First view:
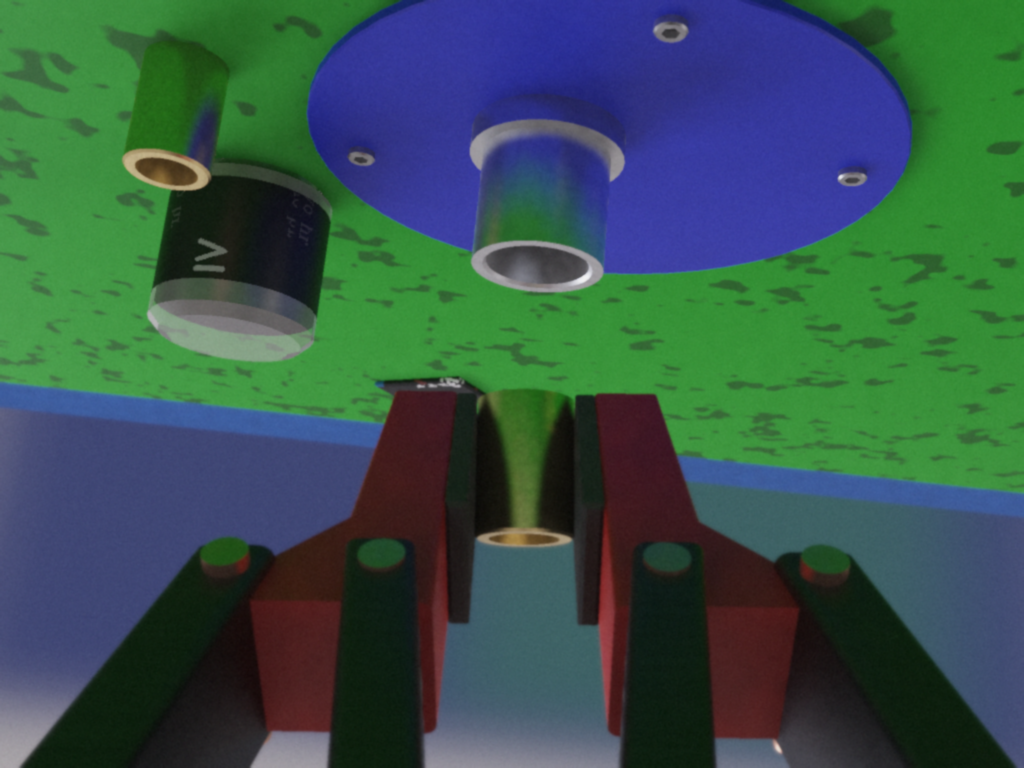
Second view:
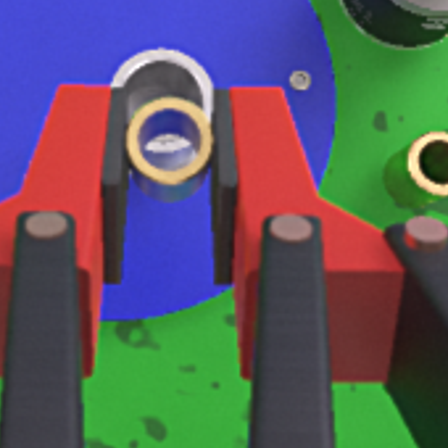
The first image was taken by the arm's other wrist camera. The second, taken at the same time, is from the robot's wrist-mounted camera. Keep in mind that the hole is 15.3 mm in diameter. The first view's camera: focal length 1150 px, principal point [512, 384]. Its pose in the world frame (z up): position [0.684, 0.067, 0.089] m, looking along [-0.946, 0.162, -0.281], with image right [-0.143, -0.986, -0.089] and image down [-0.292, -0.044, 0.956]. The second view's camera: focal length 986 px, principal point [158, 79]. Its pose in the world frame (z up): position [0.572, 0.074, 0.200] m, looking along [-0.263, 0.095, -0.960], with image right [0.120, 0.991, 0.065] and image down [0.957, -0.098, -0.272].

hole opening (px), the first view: [537, 267]
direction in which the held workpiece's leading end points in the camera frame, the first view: [0.01, -0.96, 0.29]

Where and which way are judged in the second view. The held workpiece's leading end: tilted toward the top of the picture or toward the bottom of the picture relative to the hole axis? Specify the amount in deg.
up, 0.4°
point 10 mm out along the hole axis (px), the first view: [531, 331]
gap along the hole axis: 25.4 mm
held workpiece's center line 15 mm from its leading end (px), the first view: [524, 518]
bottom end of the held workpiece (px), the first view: [525, 402]
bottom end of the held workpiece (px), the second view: [169, 162]
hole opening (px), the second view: [162, 99]
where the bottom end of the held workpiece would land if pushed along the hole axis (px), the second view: [158, 189]
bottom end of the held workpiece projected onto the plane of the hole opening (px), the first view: [541, 220]

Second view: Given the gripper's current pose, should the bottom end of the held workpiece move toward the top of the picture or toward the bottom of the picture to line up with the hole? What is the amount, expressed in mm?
up, 16.7 mm

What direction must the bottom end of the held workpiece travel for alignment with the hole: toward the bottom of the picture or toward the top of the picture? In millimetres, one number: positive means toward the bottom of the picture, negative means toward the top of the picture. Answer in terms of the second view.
-16.7
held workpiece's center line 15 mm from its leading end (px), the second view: [169, 143]
